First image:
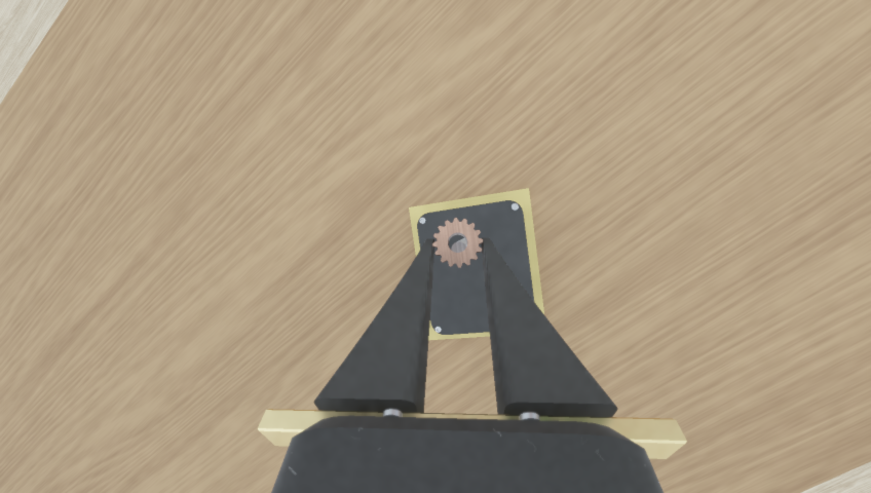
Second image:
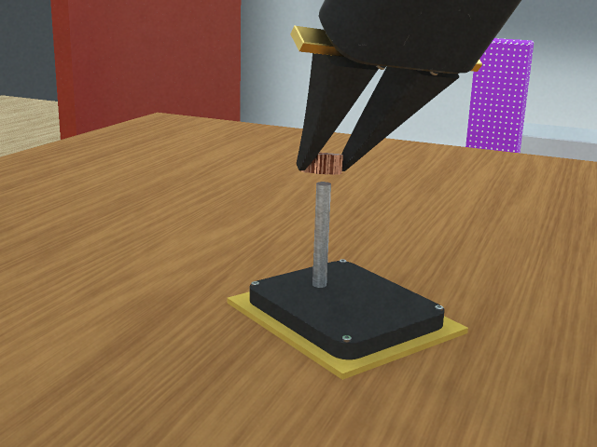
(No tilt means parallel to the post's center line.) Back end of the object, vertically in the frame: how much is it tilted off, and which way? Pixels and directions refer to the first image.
8°, up

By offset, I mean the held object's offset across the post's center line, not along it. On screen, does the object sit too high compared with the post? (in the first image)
Yes

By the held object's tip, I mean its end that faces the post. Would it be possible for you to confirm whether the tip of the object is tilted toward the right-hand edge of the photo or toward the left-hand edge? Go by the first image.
It is tilted toward the left-hand edge.
